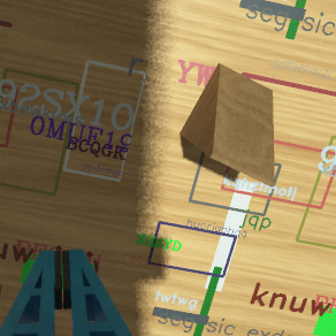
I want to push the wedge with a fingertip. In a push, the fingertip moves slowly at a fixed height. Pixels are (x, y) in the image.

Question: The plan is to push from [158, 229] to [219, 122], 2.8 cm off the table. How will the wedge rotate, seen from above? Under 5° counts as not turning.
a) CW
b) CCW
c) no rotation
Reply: a
